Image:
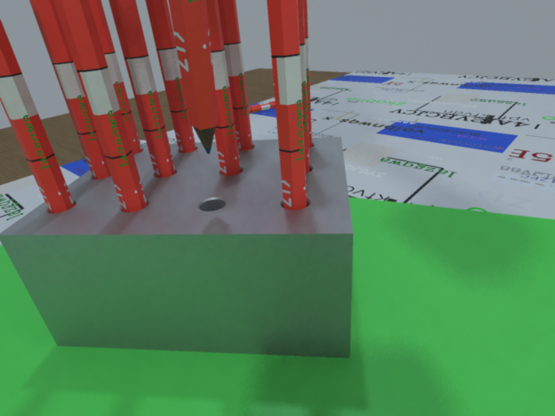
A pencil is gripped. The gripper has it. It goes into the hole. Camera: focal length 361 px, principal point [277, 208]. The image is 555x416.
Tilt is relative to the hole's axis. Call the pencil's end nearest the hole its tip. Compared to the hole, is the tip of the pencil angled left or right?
Left.
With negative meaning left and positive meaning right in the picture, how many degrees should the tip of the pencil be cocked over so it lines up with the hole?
2°
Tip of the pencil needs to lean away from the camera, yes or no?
No
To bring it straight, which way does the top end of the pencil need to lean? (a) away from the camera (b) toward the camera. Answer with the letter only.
a
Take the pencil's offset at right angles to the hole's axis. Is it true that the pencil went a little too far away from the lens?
No
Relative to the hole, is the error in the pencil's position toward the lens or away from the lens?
Toward the lens
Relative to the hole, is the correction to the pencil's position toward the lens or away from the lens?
Away from the lens
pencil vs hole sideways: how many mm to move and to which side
2.0 mm, left
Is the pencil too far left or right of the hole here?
right
